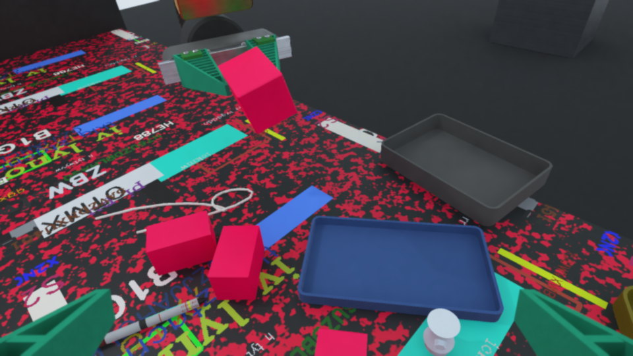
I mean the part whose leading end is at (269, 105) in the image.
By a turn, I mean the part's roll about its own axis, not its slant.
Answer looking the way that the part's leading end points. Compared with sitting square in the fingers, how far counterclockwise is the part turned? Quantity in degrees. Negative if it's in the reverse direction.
-15

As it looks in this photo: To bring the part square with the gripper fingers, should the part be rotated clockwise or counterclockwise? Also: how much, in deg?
15 degrees clockwise

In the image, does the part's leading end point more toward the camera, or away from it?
Toward
